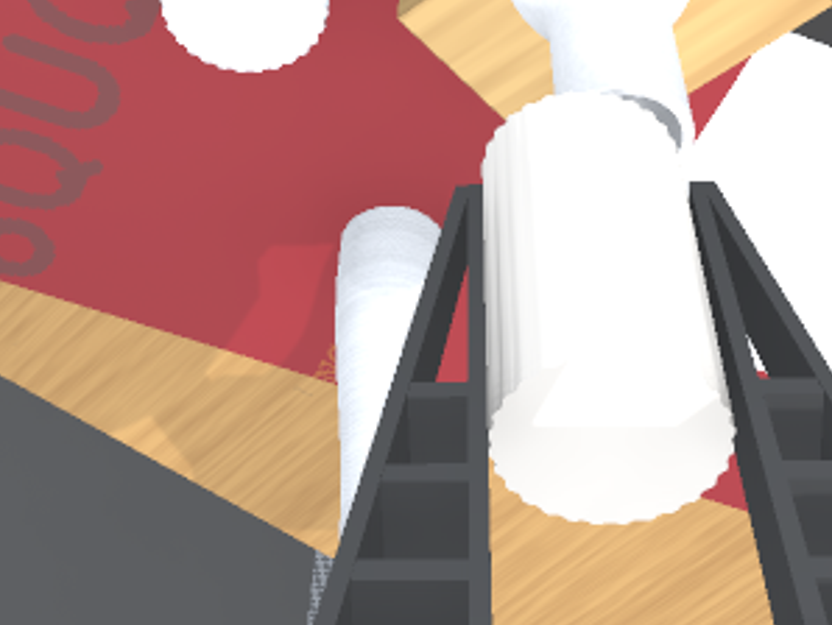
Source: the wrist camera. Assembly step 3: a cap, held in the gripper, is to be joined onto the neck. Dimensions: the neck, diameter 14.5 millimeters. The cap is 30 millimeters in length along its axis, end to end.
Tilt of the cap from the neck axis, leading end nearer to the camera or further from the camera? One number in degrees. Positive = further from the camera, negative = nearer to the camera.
+1
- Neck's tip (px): (626, 138)
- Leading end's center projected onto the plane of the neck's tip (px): (576, 134)
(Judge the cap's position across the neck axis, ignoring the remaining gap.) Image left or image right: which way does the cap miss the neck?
Image left
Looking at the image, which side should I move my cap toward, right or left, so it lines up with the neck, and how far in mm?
Right, 5 mm
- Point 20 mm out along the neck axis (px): (651, 297)
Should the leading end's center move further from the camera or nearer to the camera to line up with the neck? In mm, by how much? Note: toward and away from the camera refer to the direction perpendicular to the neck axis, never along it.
Further, 1 mm
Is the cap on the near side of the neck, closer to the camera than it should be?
Yes
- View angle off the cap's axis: 44 deg
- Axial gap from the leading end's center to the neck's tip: 5 mm
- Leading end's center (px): (580, 169)
